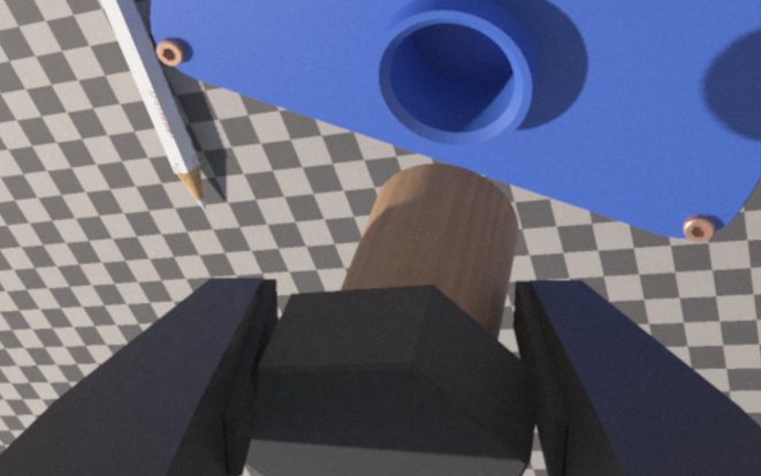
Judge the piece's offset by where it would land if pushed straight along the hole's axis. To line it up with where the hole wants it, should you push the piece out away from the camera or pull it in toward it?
Pull in
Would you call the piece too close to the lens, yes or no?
No
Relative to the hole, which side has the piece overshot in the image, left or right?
Right
